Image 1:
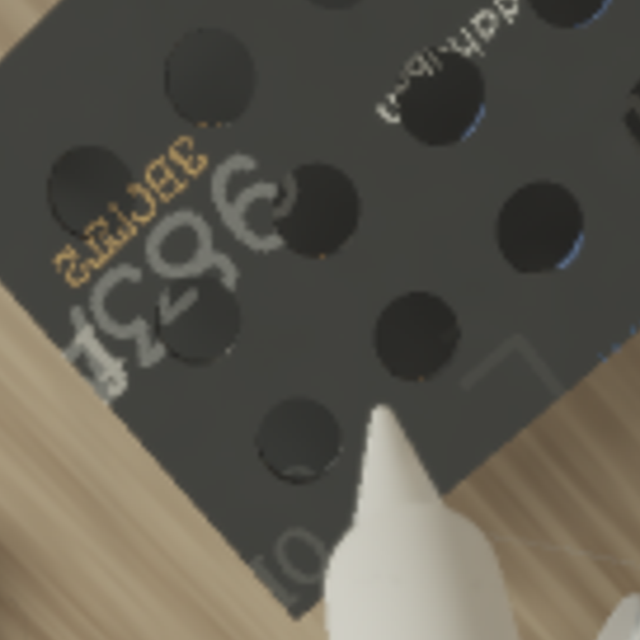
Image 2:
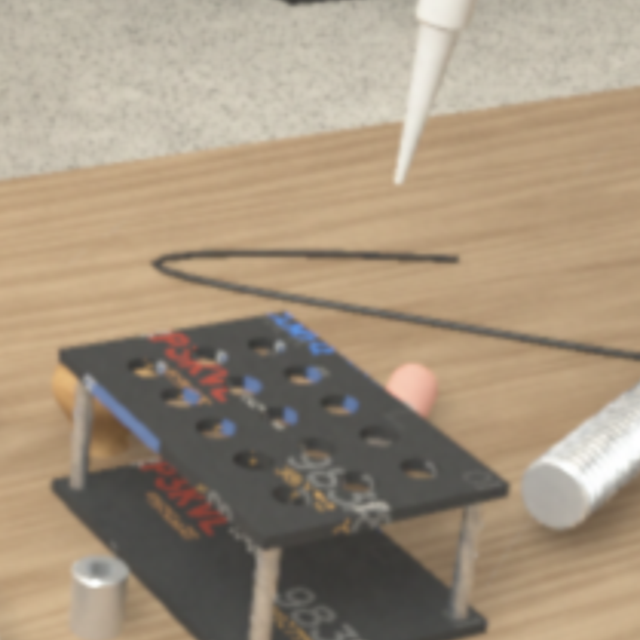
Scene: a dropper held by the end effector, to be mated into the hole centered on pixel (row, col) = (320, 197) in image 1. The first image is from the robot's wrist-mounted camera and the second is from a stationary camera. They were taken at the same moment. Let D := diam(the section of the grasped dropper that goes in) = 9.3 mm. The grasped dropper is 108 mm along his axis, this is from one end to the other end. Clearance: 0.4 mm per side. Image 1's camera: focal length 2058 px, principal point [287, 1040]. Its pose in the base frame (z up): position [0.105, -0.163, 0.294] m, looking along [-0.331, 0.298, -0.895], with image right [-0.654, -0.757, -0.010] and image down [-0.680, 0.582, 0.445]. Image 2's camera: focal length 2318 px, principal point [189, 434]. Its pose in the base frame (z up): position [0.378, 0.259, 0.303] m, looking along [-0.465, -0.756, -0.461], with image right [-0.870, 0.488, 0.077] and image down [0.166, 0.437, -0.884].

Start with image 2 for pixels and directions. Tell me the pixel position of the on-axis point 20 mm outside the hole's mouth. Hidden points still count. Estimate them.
[367, 406]
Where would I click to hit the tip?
[399, 182]
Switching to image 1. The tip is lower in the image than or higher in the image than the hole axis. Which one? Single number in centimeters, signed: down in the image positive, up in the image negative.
-0.07
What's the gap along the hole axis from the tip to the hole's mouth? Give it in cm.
6.88 cm
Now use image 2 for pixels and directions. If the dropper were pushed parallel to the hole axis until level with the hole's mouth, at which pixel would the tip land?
[365, 445]
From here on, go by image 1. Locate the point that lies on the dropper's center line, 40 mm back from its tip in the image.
[413, 590]
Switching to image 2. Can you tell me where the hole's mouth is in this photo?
[357, 481]
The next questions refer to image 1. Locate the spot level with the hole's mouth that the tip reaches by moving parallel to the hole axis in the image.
[363, 314]
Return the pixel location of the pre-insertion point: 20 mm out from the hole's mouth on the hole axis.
[188, 345]
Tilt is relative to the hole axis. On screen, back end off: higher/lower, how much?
Lower, 7°
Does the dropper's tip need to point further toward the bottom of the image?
Yes
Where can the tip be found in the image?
[382, 417]
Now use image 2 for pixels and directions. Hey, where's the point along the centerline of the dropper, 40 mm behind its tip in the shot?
[442, 18]
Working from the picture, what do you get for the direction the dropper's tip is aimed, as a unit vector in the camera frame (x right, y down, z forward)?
[-0.20, 0.87, 0.45]
